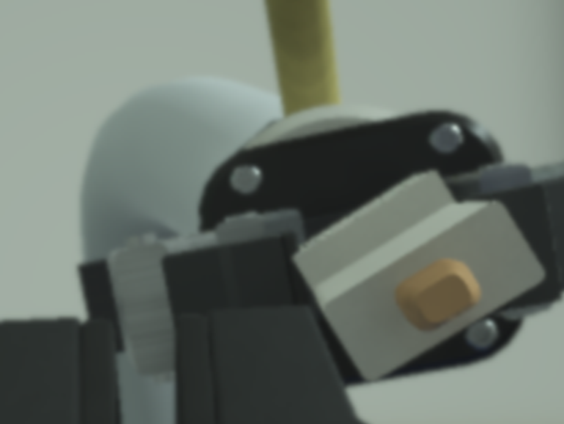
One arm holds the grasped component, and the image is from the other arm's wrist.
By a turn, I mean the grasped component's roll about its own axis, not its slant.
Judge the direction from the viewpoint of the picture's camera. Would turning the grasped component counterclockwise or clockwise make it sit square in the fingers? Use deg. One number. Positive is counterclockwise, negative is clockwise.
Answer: -21
